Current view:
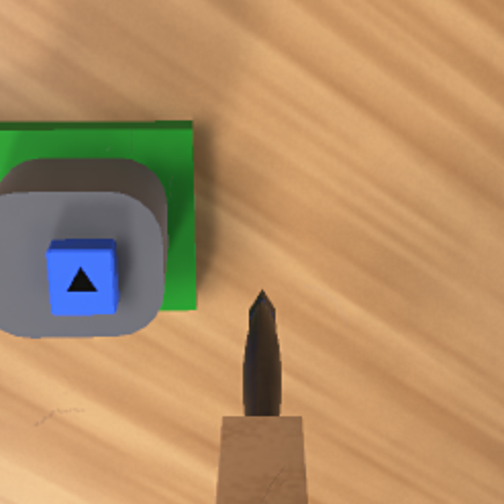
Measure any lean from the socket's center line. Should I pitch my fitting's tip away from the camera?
Yes.

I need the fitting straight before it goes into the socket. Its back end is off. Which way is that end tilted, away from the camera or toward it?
Away from the camera.

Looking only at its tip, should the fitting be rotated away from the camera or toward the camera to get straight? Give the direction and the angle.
Away from the camera, 4°

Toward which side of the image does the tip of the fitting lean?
Right

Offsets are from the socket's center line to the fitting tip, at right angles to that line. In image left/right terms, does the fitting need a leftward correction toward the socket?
Yes
